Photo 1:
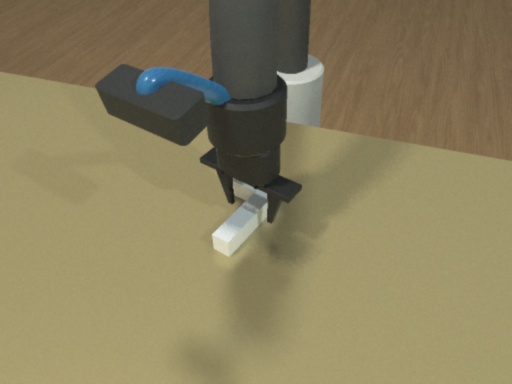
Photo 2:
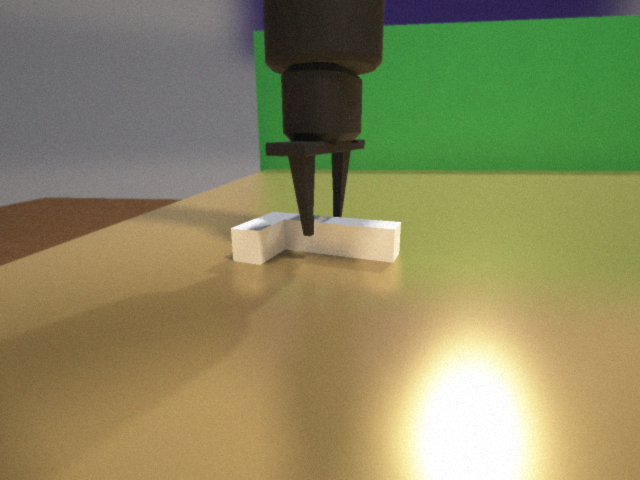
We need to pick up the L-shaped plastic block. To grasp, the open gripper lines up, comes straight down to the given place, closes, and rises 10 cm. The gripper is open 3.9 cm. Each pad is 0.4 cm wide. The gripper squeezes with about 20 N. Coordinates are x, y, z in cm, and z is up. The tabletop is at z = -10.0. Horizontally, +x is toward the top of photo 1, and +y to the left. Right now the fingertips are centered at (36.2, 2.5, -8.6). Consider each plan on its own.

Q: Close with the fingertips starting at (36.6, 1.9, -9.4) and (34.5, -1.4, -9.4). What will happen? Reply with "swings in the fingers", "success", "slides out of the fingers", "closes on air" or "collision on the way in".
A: collision on the way in

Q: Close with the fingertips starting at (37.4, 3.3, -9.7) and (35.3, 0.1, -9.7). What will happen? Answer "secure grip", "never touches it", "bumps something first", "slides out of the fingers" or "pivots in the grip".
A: secure grip

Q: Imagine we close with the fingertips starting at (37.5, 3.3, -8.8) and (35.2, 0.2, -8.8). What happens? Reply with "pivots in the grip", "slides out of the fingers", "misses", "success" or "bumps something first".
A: success

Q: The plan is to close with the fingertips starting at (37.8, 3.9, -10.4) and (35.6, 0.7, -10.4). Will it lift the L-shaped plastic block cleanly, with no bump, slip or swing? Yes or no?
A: No

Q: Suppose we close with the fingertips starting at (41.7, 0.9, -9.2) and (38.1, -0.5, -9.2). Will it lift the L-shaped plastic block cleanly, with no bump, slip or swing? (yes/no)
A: no

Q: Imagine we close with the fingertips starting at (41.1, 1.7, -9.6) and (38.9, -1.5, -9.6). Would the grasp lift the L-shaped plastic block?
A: No

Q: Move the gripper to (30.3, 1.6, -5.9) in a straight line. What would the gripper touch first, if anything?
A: Nothing

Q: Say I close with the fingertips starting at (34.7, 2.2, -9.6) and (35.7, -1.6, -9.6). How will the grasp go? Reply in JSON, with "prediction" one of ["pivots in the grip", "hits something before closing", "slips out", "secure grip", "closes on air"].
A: {"prediction": "hits something before closing"}

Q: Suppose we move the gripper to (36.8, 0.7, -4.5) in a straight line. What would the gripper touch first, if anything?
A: Nothing

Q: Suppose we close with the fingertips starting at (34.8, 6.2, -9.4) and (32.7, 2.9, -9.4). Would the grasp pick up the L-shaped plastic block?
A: Yes

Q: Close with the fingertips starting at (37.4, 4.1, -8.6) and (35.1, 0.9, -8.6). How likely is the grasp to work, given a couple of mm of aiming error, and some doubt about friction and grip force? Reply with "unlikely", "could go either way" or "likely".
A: likely

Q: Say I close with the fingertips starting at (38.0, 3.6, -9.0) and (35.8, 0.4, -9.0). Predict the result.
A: It's held firmly, and lifts cleanly.

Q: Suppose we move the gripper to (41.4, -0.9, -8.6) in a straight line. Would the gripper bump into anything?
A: Yes

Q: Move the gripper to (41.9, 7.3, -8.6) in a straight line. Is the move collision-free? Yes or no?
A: No

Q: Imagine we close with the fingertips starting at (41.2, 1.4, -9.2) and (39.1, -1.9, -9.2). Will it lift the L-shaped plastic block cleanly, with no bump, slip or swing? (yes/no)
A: no

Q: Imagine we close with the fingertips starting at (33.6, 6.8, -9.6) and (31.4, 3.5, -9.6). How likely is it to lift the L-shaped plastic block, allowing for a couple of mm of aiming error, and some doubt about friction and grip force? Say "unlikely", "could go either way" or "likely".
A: could go either way
